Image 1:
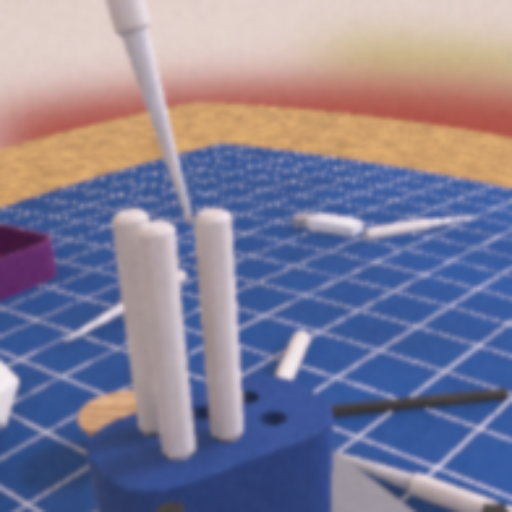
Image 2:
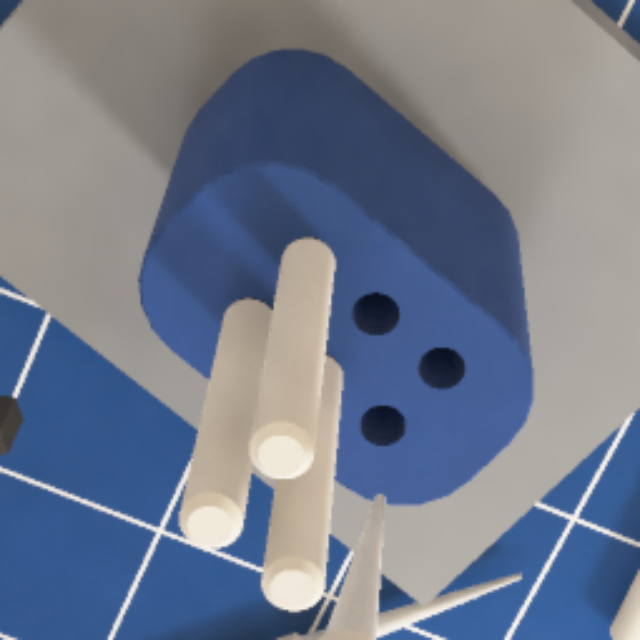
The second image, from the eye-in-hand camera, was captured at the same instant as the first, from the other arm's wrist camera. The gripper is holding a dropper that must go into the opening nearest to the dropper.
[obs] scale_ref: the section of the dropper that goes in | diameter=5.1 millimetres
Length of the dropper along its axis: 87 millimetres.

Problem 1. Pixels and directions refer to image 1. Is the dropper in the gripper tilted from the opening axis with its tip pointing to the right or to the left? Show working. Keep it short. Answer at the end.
Tip at [190, 222]
30 mm back along its center line: [147, 78]
If it were straight, that would be at [180, 72]
The difference has a component of 33.0 px to the left
At about 5.44 px/mm, that's 33.0 / 5.44 = 6.1 mm
Its rear end leans asin(6.1 / 30) = 12° that way, so its tip points to the right
Final answer: right

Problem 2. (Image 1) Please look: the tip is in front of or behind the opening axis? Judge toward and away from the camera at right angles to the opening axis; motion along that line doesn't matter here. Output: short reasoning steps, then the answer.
Image 1: tip at [190, 222], opening at [201, 412]
Image 2: tip at [380, 498], opening at [376, 314]
Let g be the gap along the axis, d the offset away from image 1's camera, and s the offset to the right in image 1
s ≈ 0.9 mm
In image 1 it looks 37.8 mm out along the axis: 0.87 g + 0.5 d = 37.8
In image 2 it looks 1.6 mm across the axis (right is positive): 0.9 d + 0.43 s = 1.6
Solving: g = 42.7 mm, d = 1.3 mm
Final answer: behind
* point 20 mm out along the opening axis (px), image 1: [194, 329]
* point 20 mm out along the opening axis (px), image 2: [371, 390]
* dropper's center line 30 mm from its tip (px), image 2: [355, 616]
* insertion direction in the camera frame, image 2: [0.03, -0.35, 0.94]
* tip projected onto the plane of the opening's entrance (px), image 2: [388, 316]
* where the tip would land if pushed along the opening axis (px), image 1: [205, 409]

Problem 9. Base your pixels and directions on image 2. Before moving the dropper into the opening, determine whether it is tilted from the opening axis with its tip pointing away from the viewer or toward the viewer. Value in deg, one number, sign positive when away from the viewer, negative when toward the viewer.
11

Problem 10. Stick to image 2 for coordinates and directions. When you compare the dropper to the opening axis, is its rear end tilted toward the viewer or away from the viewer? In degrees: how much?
toward, 11 degrees
